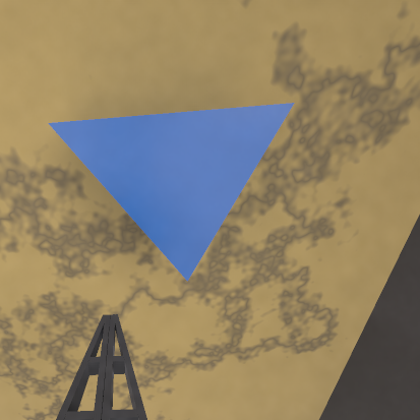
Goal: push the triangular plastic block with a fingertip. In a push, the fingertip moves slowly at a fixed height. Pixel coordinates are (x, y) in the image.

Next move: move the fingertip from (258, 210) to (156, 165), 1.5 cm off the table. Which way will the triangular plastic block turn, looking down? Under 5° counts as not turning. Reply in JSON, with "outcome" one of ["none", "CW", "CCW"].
{"outcome": "none"}
